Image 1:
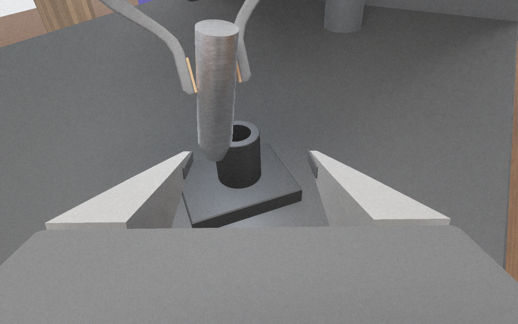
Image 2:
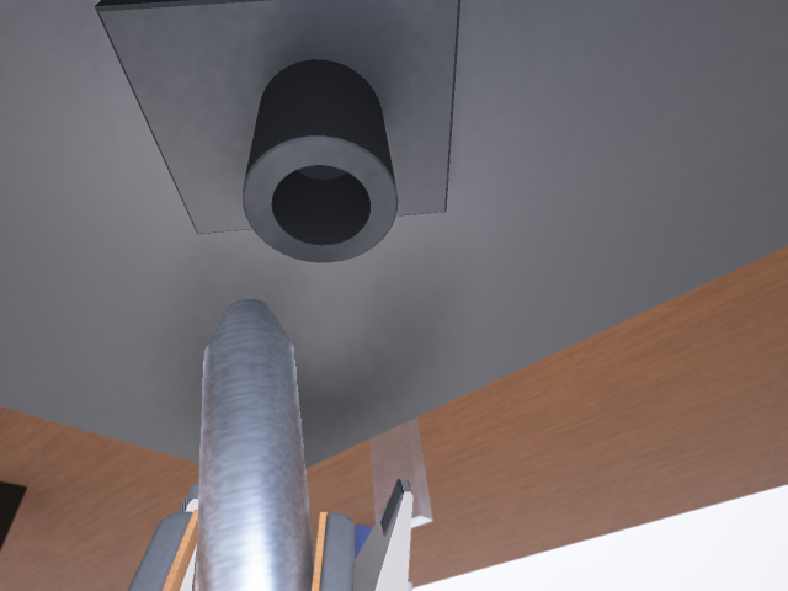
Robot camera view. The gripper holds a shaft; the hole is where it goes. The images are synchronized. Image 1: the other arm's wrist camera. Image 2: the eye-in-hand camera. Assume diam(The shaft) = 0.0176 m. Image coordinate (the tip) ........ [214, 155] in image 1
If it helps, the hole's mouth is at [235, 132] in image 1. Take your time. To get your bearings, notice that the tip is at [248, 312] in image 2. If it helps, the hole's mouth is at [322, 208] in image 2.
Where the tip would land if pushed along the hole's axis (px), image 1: [215, 162]

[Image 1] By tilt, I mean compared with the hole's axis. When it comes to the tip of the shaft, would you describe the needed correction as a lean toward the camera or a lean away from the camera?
Toward
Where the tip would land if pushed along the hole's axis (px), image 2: [251, 297]

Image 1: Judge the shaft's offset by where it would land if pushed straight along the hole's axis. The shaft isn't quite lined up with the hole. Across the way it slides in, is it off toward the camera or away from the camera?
toward

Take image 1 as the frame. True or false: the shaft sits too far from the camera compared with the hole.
False

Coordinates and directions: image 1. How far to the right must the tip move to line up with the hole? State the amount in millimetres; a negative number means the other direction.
13.4

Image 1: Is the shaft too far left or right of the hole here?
left
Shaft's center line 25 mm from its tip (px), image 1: [215, 117]
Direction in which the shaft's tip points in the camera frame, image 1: [-0.10, 0.73, 0.67]

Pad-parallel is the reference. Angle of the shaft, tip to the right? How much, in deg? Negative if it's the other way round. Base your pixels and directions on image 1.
-12
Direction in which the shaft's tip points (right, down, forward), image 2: [-0.21, -0.79, 0.58]
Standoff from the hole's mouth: 4.5 mm

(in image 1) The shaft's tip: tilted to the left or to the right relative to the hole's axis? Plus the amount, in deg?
7° left
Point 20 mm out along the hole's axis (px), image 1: [233, 103]
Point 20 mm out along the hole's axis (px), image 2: [322, 284]

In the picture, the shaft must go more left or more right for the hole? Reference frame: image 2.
More right

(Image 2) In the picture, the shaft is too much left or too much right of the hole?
Too much left
